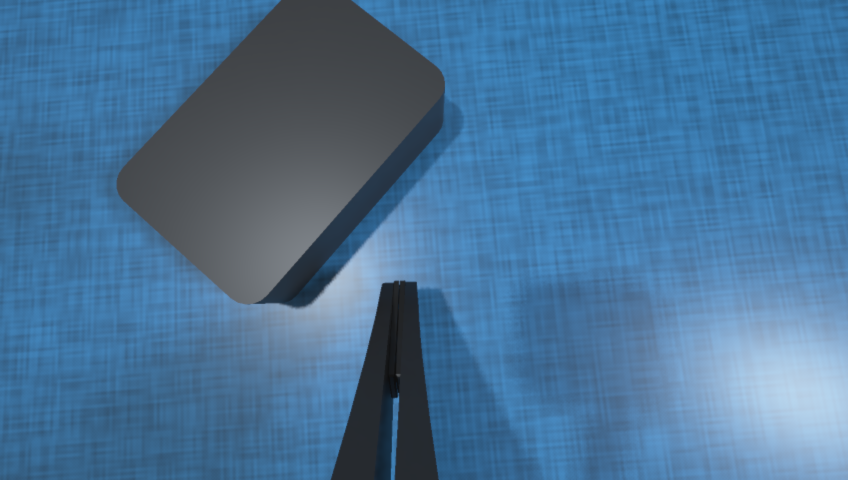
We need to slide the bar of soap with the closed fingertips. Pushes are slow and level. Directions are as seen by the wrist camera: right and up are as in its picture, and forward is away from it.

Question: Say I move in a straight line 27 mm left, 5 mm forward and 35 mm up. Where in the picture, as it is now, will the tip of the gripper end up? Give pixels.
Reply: [315, 177]

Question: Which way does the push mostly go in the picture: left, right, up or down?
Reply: up

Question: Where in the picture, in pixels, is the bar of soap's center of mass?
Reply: [295, 147]

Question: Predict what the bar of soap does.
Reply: It slides along with almost no turn.

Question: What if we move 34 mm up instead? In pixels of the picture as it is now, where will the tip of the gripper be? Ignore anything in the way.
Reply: [400, 179]
